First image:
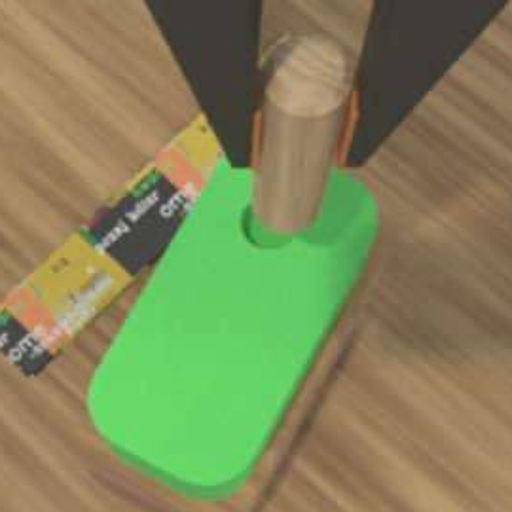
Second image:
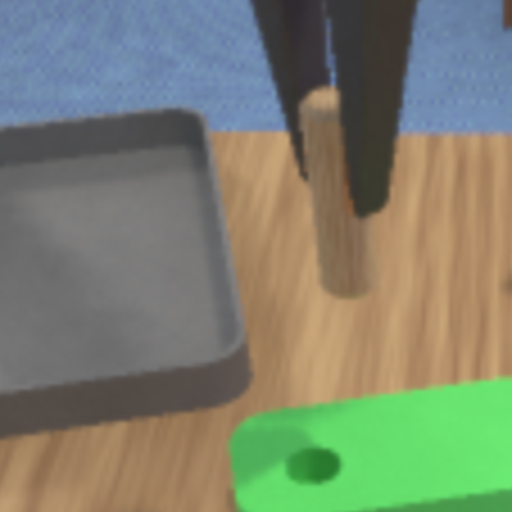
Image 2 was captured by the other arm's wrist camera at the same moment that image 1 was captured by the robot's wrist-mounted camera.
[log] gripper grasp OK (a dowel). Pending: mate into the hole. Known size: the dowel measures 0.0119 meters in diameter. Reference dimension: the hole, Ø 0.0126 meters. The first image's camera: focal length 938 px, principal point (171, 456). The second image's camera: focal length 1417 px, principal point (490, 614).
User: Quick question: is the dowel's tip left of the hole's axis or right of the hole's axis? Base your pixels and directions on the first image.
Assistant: right
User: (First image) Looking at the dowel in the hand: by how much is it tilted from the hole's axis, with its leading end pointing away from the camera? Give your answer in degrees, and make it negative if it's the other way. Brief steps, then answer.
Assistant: If it were straight, the dowel would be seen about 25° from end-on
It's seen about 25° from end-on
Its back end leans 25 - 25 = 0°
Final answer: 0
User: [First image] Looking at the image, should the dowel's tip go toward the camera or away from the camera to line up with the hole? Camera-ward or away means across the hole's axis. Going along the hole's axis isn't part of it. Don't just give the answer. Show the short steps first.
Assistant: The first image: leading end at (285, 204), hole at (269, 222)
The second image: leading end at (350, 286), hole at (313, 465)
Let g be the gap along the axis, d the offset away from the first image's camera, and s the offset to the right in the first image
s ≈ 2.5 mm
In the first image it looks 3.2 mm out along the axis: 0.41 g + 0.91 d - 0.01 s = 3.2
In the second image it looks 35.0 mm out along the axis: 0.76 g - 0.25 d + 0.6 s = 35.0
Solving: g = 39.4 mm, d = -14.2 mm
Final answer: away
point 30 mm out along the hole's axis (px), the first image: (278, 153)
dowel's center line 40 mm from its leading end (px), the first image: (309, 69)
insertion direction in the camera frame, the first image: [0.05, 0.17, 0.98]
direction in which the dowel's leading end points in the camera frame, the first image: [0.04, 0.17, 0.98]
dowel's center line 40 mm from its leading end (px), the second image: (331, 100)
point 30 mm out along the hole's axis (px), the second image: (298, 354)
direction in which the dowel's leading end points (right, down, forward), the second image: [0.01, 0.68, 0.73]
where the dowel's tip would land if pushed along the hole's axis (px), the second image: (364, 436)
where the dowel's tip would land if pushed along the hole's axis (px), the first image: (272, 286)
